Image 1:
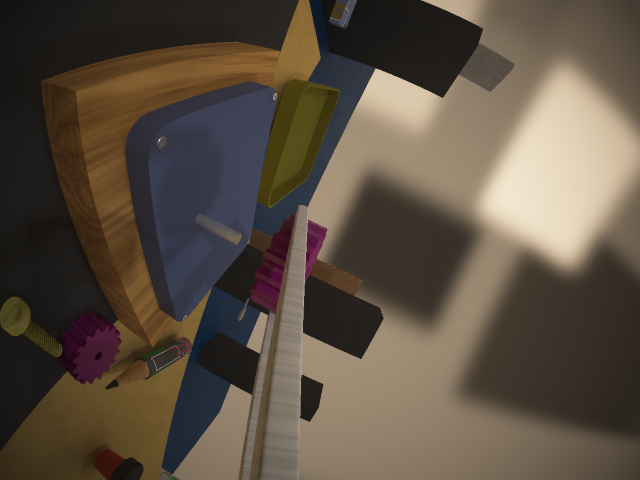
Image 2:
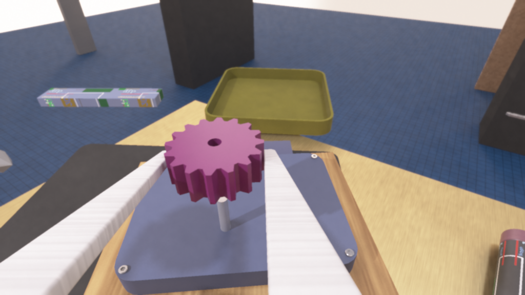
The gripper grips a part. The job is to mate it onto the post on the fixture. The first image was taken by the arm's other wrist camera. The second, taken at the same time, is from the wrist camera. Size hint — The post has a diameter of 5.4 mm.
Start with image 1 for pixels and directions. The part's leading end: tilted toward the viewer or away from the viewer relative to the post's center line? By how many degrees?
0°
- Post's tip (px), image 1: (238, 239)
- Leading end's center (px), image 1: (274, 257)
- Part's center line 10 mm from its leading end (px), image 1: (295, 268)
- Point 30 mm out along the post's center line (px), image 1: (299, 269)
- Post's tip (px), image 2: (221, 198)
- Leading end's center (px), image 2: (218, 169)
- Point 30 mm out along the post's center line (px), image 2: (215, 148)
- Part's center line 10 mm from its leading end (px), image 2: (215, 151)
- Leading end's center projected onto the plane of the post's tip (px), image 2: (221, 198)
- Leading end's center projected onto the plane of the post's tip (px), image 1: (238, 239)
